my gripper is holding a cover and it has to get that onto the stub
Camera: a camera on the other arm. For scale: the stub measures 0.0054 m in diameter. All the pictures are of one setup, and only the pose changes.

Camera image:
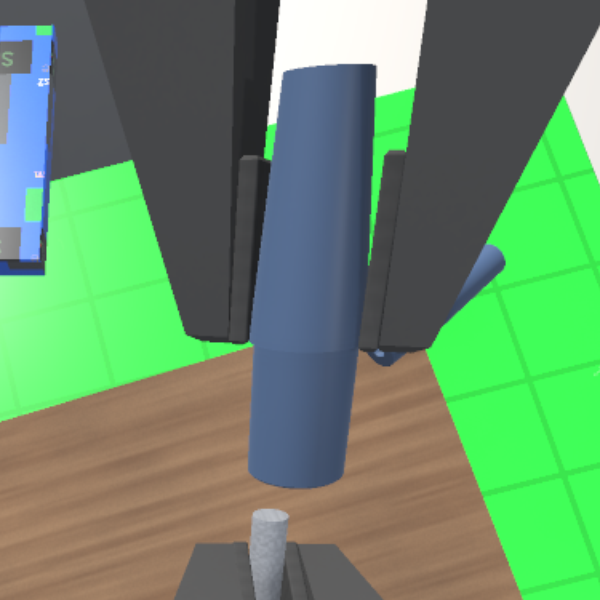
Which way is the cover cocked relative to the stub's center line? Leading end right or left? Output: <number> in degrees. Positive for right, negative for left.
1

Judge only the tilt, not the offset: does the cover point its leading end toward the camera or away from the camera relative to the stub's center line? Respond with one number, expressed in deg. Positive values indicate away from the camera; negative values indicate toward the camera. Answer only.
4

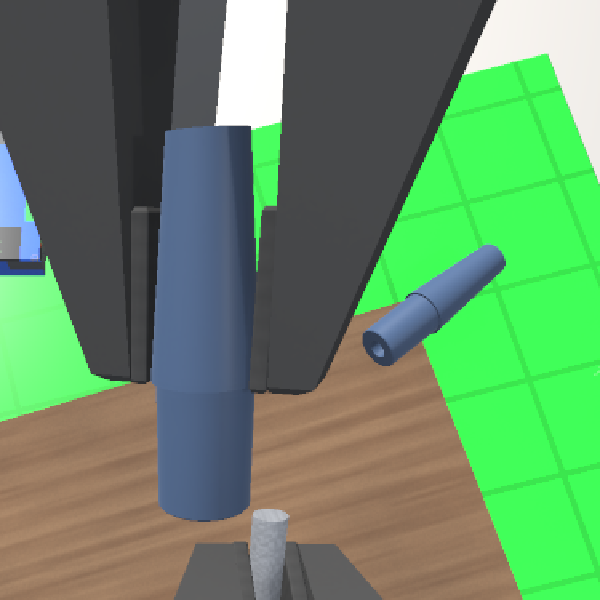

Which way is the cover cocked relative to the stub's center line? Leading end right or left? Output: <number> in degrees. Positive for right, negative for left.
2

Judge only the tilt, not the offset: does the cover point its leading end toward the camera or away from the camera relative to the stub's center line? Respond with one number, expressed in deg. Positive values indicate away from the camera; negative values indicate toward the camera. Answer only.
3

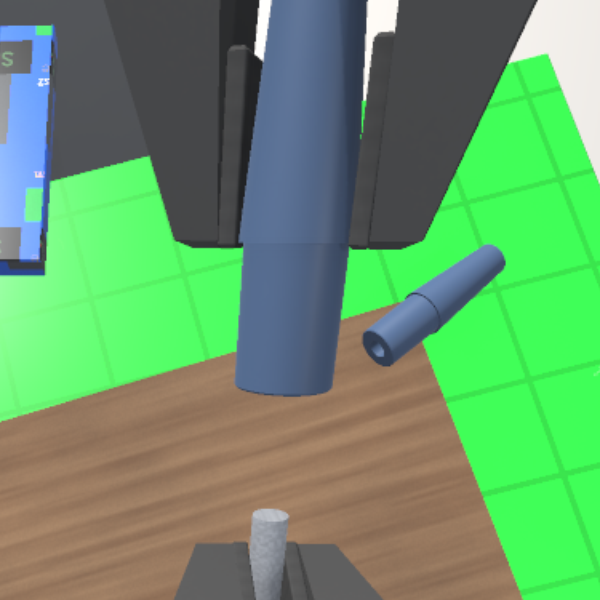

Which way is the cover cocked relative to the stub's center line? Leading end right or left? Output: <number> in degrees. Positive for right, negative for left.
0

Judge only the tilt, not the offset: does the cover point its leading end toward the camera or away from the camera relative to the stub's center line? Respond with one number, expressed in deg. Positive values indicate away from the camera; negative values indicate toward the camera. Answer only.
0

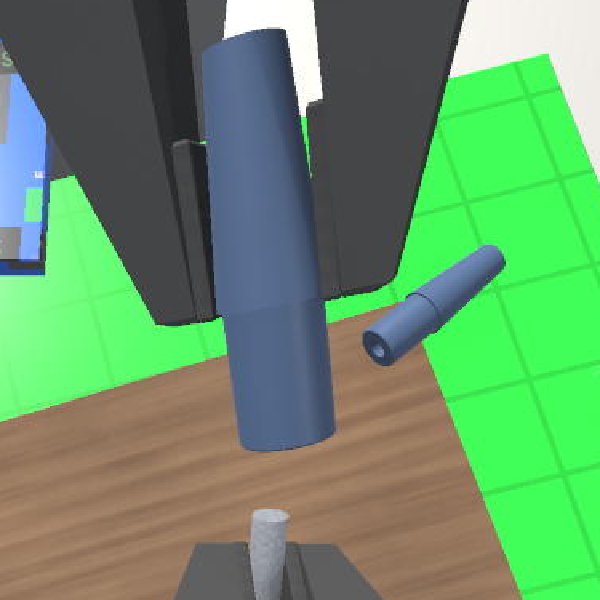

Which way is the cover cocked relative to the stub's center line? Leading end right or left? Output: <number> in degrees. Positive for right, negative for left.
12

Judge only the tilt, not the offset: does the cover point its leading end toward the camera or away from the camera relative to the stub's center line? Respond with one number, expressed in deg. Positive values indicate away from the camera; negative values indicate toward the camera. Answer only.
-1

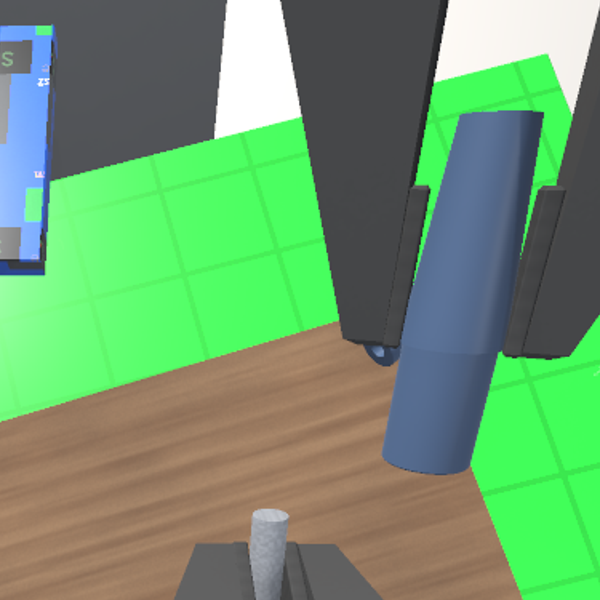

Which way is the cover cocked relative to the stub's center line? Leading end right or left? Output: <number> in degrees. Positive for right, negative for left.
-1

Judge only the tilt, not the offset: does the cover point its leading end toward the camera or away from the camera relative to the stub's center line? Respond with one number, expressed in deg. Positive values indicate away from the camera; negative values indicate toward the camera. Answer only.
3

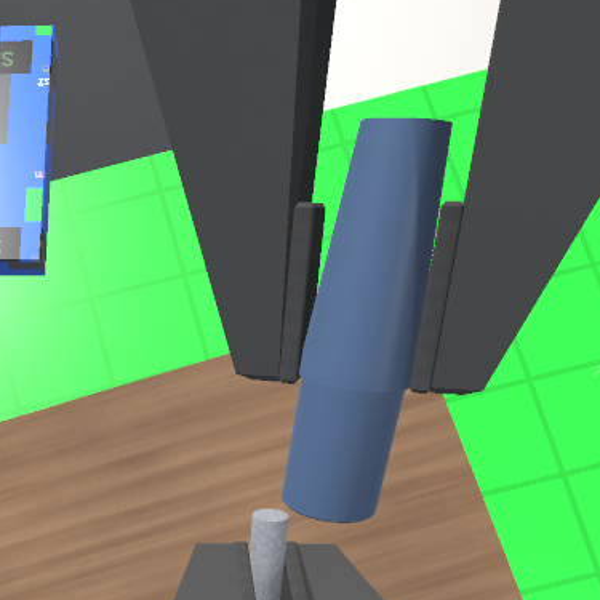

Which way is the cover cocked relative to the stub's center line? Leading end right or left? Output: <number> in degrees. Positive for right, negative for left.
-4

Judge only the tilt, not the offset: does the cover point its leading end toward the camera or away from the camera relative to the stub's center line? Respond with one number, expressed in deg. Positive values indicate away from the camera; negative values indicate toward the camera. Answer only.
2

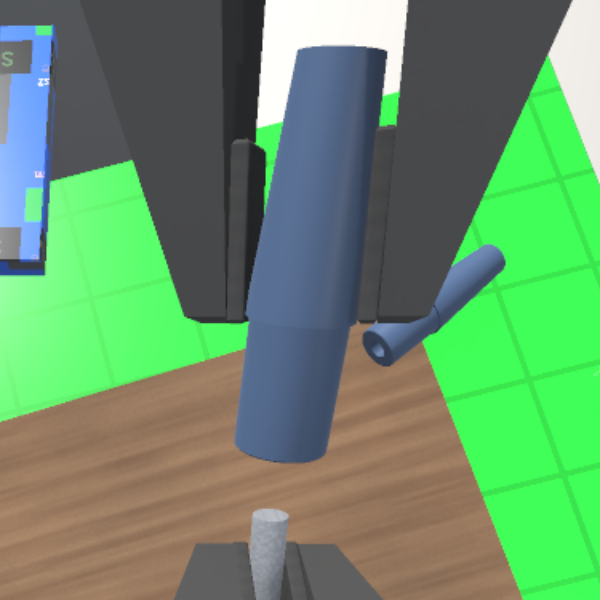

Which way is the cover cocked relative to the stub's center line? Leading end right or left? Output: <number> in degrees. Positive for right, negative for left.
-3

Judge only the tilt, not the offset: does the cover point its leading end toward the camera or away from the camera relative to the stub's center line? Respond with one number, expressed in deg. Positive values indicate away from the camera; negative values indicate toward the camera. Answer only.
4

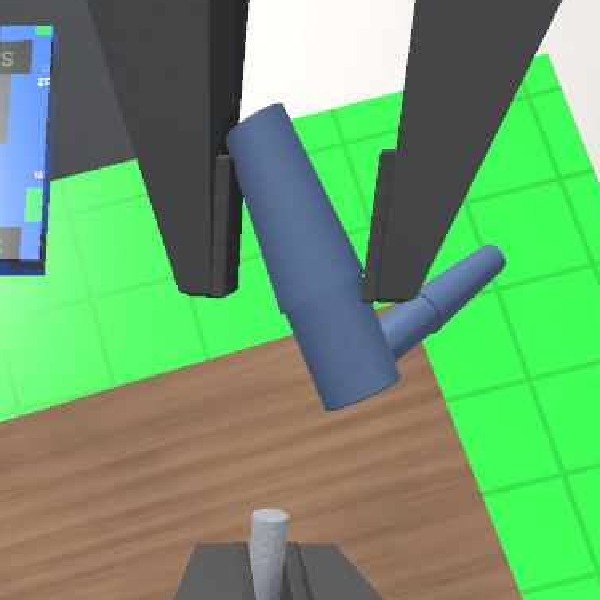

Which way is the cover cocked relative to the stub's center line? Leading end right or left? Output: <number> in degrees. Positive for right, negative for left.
28

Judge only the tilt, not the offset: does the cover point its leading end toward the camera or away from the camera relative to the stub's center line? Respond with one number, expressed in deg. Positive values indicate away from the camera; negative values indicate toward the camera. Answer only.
-5
